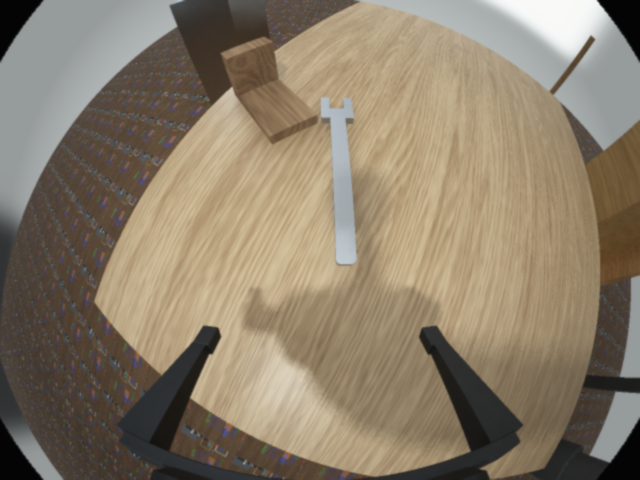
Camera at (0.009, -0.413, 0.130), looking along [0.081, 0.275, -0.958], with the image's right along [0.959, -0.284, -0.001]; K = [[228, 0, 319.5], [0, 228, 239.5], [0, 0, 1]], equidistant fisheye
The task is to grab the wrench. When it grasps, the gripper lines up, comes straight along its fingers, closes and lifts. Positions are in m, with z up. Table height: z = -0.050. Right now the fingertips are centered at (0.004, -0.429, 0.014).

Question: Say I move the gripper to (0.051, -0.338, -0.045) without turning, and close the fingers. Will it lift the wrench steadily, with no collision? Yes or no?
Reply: Yes
